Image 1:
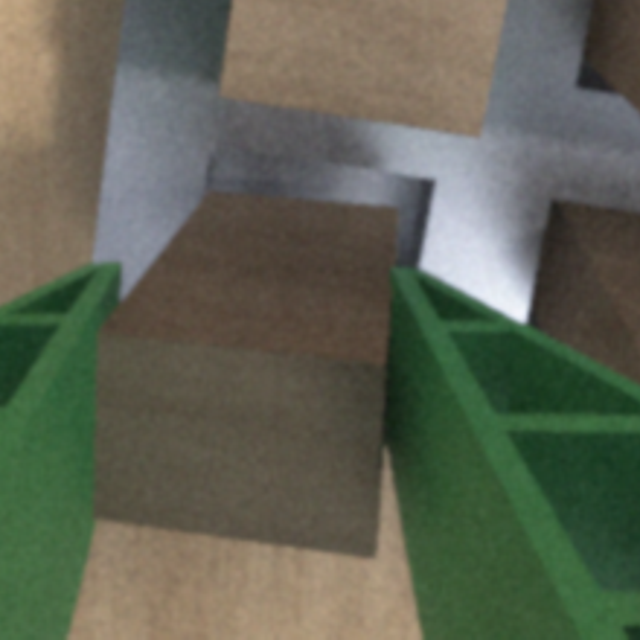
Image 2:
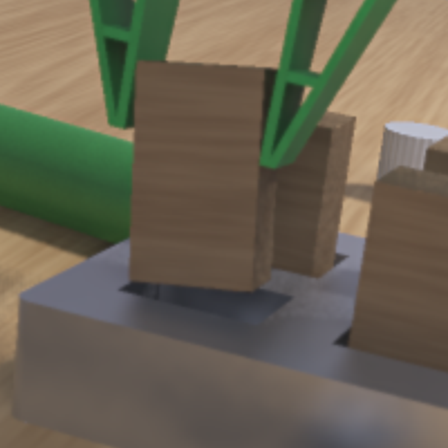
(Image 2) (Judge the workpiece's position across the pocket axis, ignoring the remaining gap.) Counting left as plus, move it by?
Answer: -1.5 mm

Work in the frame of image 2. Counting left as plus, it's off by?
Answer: 1.5 mm

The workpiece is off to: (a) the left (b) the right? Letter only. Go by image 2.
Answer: a

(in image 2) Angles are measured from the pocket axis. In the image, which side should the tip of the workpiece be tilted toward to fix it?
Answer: Left

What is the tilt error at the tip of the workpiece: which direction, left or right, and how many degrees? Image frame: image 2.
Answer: Right, 4°

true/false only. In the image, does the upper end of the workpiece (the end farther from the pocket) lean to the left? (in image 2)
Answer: true

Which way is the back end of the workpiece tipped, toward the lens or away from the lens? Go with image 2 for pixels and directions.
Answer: Away from the lens

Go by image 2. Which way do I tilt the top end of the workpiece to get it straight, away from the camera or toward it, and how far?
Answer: Toward the camera, 9 degrees

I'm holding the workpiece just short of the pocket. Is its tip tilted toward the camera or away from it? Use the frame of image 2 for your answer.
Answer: Toward the camera.

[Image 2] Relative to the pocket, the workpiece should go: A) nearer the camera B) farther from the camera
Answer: B

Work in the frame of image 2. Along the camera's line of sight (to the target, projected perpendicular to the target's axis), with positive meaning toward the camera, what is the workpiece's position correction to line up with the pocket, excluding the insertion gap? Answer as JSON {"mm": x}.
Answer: {"mm": -1.3}

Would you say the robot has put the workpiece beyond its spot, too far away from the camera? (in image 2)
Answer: No
